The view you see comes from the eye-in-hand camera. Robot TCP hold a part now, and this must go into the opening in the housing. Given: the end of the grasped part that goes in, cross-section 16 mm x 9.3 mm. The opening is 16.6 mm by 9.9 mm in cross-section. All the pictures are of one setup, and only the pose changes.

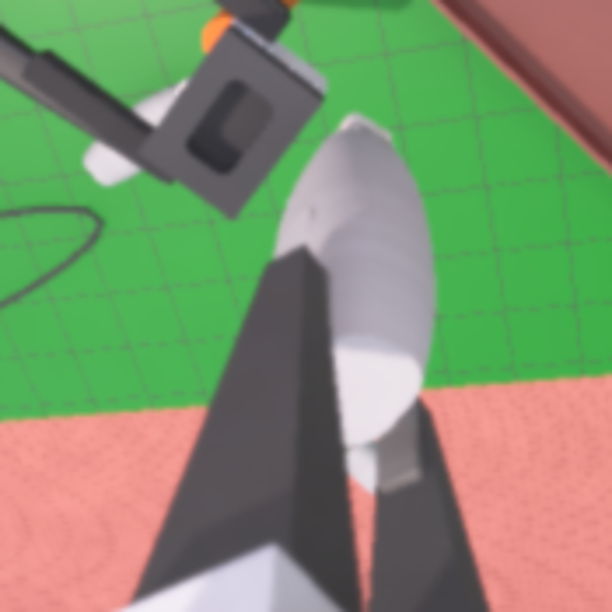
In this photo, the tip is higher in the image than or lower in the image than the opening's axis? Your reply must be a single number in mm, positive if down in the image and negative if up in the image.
5
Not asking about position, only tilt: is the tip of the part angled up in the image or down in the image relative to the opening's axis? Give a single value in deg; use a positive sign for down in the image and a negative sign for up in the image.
-12
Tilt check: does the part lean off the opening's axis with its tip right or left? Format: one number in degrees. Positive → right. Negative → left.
-1
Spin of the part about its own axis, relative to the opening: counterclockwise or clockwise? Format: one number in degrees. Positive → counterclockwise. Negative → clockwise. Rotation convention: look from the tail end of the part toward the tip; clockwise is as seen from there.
4
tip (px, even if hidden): (349, 156)
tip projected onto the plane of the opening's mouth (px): (349, 153)

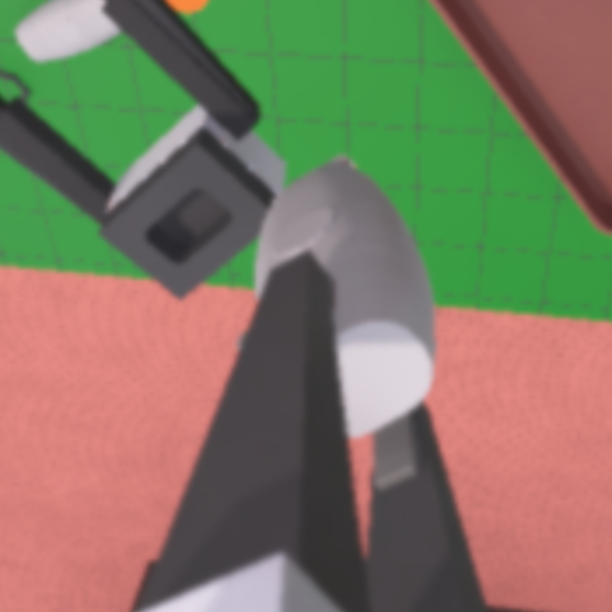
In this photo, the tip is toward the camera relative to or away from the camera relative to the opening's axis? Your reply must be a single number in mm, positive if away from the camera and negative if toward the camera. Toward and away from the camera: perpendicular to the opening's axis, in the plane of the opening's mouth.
-13
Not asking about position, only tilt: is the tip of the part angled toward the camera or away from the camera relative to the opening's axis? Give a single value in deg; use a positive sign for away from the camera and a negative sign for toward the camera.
9
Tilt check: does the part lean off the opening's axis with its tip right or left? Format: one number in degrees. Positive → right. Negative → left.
-4
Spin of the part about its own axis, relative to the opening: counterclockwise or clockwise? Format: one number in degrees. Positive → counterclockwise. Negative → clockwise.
-10
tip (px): (321, 193)
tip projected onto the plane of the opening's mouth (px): (321, 186)

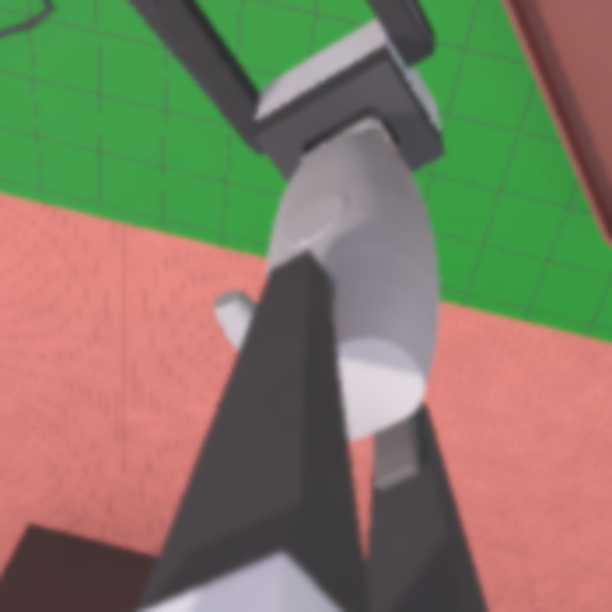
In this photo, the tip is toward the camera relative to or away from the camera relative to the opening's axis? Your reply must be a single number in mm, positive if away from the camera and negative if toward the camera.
0
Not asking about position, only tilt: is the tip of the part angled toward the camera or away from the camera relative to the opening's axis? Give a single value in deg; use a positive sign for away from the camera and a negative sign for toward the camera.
0
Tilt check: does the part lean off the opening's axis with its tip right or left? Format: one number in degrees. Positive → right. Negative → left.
0
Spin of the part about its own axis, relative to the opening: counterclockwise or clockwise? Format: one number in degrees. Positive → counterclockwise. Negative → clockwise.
0
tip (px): (350, 155)
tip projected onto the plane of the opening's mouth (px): (349, 147)

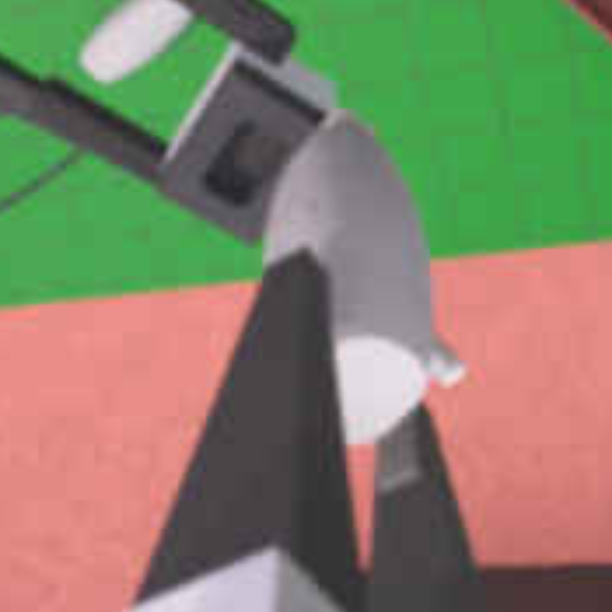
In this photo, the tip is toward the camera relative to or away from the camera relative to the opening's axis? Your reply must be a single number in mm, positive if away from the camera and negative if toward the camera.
-5
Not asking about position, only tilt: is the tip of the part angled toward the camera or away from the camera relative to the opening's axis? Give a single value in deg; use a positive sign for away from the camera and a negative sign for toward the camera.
-1
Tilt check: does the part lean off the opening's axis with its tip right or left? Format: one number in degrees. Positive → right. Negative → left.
-3
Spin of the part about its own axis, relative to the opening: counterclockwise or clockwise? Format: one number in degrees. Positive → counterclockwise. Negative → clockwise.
-4
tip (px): (332, 150)
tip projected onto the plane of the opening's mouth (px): (332, 148)

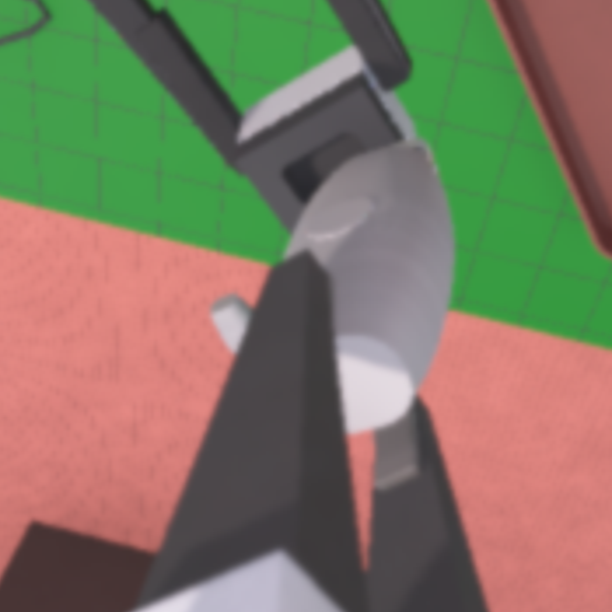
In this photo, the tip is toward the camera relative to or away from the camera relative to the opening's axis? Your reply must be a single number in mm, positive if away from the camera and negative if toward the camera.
-3
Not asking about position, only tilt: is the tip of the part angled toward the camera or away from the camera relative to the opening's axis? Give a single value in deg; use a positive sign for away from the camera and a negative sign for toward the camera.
3
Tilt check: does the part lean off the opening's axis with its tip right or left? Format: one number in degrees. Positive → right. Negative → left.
8
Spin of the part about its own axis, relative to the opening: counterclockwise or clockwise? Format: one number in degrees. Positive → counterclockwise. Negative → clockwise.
-9
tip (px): (391, 169)
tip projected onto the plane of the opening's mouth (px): (390, 154)

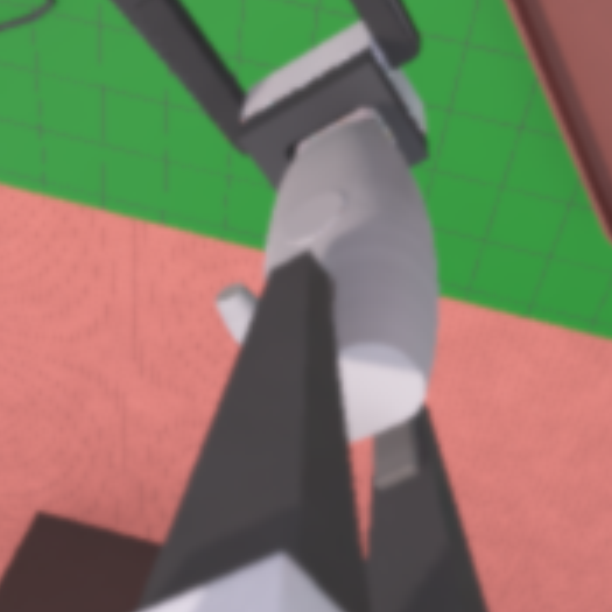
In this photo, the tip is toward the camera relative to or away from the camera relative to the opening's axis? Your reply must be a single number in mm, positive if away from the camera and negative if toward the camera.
-2
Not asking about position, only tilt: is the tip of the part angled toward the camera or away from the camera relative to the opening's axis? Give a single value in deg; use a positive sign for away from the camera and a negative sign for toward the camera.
-2
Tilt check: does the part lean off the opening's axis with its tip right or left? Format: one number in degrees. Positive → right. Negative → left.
-2
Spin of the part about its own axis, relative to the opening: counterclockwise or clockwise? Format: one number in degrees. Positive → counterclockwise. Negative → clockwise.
0
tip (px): (345, 144)
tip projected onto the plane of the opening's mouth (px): (346, 137)

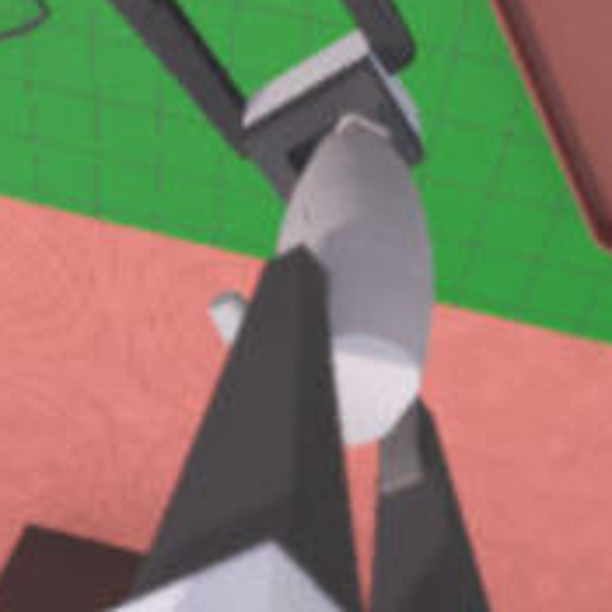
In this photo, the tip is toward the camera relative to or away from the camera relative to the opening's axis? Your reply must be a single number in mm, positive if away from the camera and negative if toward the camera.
-3
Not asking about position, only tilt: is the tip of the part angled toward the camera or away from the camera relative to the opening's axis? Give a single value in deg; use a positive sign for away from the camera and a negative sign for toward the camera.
0
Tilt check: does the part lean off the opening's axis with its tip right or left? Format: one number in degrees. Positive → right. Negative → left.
0
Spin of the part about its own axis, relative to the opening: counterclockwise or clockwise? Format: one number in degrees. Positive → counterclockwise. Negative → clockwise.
30
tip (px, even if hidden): (349, 156)
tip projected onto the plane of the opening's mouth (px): (349, 135)

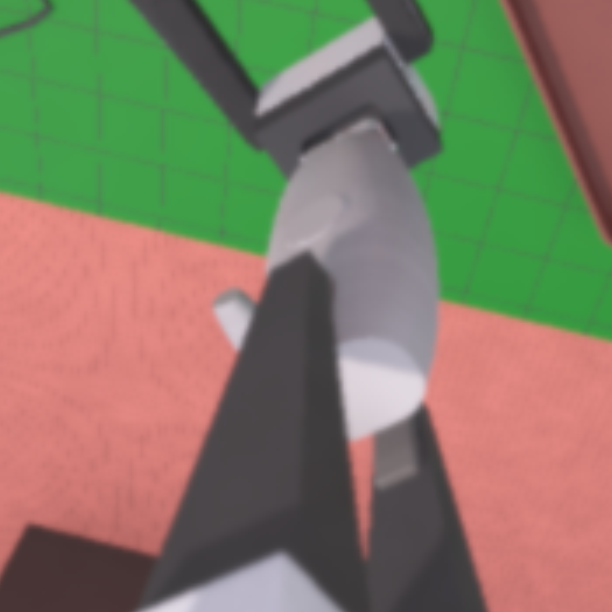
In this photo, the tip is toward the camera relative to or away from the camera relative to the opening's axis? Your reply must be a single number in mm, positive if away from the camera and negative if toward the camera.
0
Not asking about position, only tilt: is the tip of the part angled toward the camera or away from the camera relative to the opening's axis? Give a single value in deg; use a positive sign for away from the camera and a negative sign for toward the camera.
0
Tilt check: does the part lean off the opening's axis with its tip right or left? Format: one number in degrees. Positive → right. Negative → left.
0
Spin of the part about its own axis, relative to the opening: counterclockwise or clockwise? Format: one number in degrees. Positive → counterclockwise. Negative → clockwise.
0
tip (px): (349, 156)
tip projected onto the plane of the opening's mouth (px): (349, 143)
